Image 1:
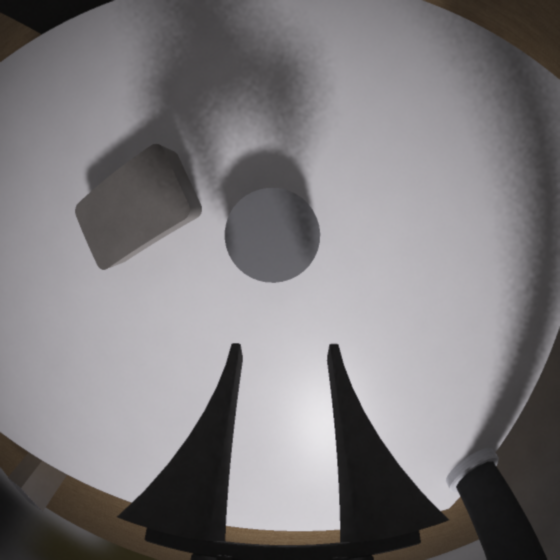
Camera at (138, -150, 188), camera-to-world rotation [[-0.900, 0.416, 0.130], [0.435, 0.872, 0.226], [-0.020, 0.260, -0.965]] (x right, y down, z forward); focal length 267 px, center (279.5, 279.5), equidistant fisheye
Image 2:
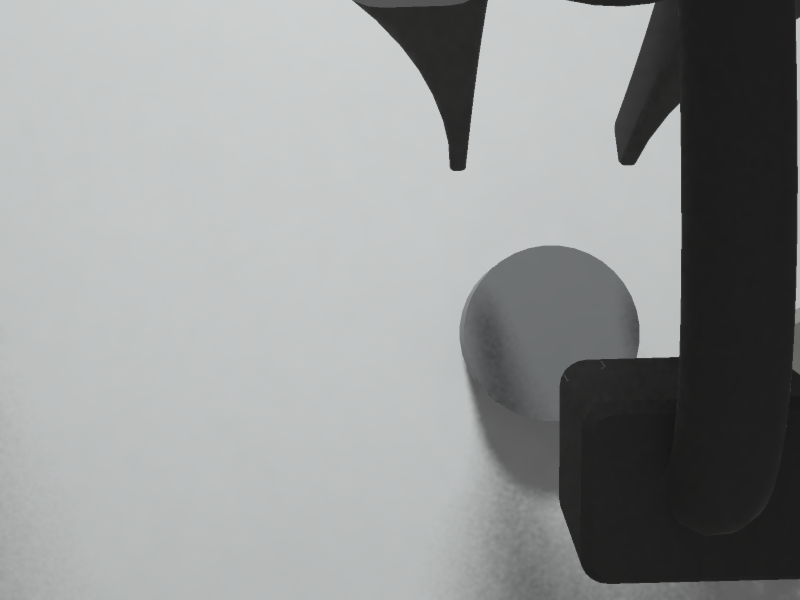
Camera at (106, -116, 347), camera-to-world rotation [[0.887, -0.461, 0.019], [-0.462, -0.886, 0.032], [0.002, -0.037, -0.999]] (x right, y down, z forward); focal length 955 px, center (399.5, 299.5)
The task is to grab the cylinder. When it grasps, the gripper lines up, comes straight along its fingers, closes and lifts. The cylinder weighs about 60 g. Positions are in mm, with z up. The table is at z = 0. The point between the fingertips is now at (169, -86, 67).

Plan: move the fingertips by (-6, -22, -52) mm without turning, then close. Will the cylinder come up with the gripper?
No.

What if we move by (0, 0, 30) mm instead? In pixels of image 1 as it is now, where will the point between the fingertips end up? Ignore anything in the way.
(284, 387)

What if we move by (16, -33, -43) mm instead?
(240, 286)

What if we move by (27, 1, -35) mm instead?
(248, 341)

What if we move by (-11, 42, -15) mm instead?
(329, 383)

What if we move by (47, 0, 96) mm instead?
(149, 536)

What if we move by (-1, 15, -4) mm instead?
(298, 367)

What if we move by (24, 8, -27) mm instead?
(256, 354)
